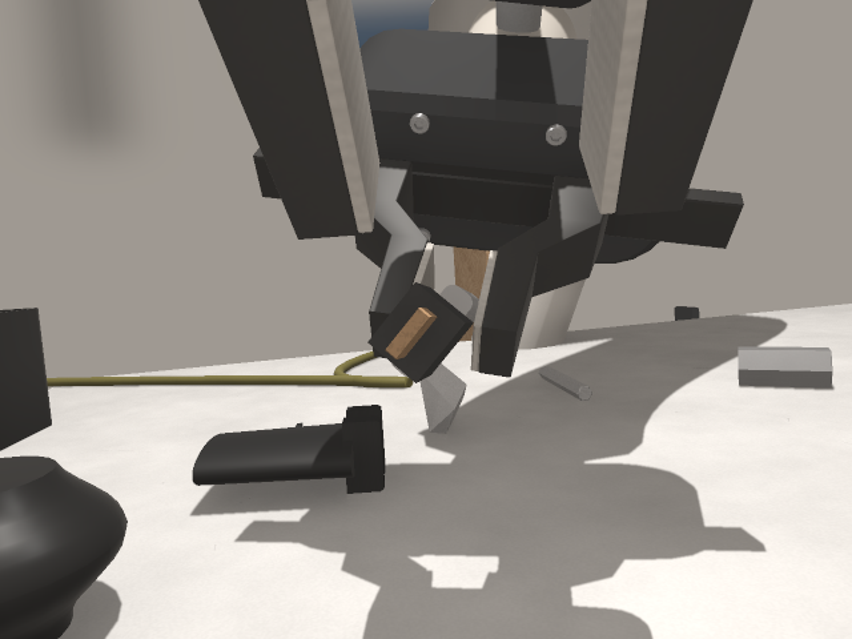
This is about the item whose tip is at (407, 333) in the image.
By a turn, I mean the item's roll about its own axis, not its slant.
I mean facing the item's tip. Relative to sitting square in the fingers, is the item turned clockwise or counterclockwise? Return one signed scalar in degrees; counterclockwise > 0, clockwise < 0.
-31
